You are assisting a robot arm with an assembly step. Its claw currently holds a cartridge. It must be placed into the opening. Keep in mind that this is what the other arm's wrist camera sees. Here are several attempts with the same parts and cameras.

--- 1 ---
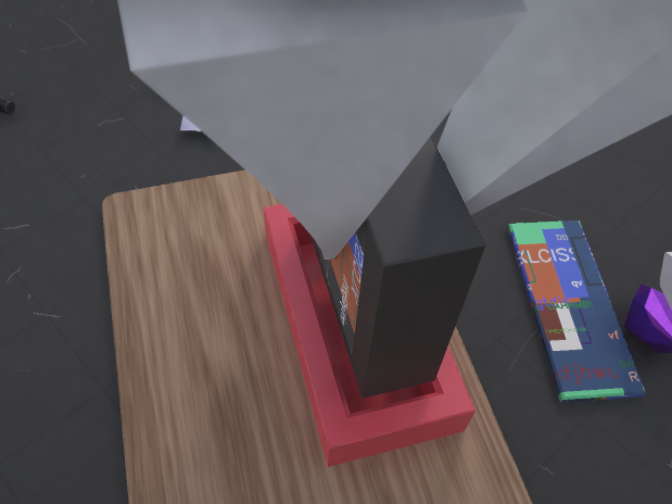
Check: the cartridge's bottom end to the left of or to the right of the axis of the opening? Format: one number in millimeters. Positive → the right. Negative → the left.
1.4
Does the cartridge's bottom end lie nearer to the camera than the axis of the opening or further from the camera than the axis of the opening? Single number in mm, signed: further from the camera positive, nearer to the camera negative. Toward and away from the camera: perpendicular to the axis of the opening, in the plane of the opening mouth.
0.4
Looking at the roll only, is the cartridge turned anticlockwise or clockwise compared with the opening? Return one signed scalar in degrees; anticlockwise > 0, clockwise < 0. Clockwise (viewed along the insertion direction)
0
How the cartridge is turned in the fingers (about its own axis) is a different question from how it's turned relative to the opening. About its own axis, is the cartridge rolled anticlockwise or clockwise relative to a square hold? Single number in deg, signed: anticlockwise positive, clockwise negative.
0
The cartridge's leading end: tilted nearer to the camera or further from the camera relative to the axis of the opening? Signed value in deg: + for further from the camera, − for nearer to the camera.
0
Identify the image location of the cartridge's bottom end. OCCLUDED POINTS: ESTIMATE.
[364, 294]
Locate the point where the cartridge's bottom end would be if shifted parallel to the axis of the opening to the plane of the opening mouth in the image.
[364, 297]

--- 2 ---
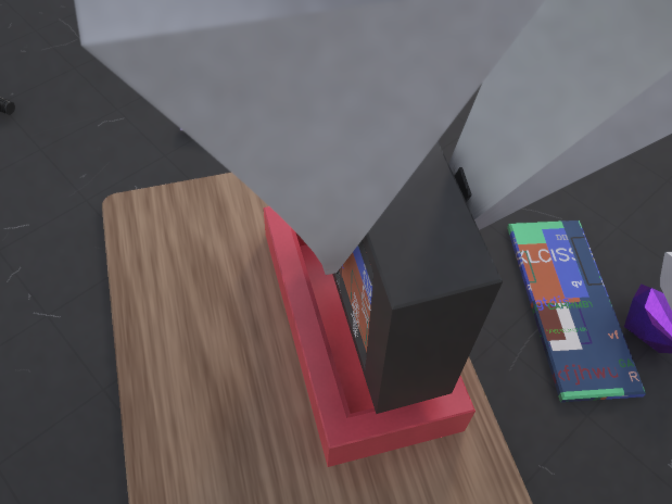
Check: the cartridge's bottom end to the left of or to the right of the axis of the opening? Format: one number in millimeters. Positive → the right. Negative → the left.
5.1
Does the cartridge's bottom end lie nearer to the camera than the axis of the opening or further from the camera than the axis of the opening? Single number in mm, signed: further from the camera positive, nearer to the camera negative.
-4.0
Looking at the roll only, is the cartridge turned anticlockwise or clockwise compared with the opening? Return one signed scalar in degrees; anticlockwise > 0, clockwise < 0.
0
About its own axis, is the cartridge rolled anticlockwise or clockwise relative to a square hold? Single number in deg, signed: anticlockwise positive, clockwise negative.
0
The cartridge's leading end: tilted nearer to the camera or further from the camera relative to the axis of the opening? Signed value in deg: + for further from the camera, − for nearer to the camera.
5
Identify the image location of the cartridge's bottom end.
[378, 299]
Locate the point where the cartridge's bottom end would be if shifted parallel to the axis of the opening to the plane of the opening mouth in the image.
[375, 313]

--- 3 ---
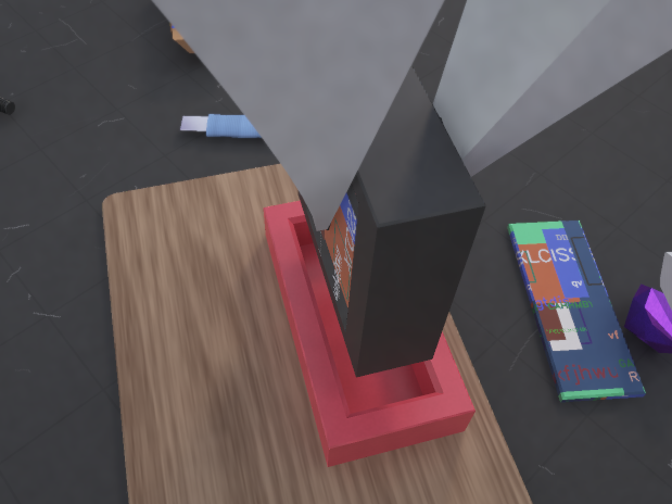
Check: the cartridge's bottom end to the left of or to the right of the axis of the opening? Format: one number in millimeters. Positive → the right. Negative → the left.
-0.7
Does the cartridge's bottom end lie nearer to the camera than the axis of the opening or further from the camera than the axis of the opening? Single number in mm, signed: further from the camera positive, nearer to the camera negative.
1.3
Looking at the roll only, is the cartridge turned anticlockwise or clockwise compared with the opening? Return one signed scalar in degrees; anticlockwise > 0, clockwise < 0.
0
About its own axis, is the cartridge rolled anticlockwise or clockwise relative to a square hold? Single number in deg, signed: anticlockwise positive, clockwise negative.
0
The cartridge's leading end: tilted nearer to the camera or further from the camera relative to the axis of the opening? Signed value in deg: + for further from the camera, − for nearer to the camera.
0
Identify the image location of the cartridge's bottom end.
[359, 270]
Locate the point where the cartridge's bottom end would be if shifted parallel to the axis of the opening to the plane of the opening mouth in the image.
[356, 294]

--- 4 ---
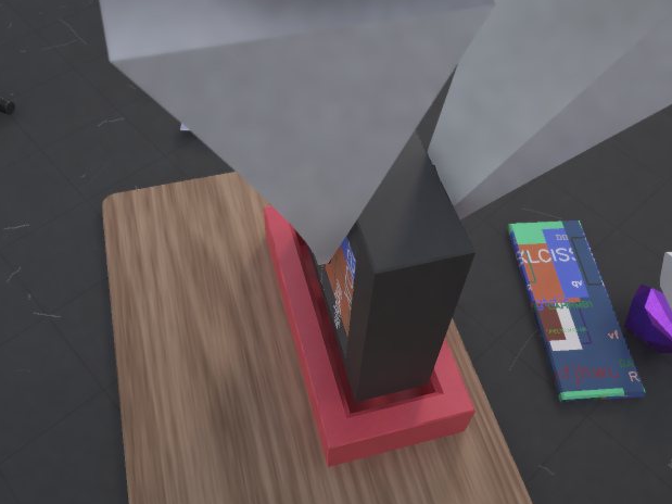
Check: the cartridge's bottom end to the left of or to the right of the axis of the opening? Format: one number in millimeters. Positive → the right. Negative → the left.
0.0
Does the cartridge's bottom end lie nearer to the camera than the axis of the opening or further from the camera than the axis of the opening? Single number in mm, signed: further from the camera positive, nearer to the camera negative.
0.0
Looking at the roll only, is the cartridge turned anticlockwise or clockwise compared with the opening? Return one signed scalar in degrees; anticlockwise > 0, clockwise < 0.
0
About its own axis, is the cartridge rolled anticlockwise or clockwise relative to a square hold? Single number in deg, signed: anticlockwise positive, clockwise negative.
0
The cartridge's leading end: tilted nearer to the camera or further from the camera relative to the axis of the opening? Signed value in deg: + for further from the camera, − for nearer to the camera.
0
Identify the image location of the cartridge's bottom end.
[358, 298]
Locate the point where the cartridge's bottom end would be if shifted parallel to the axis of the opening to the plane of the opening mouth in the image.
[358, 298]
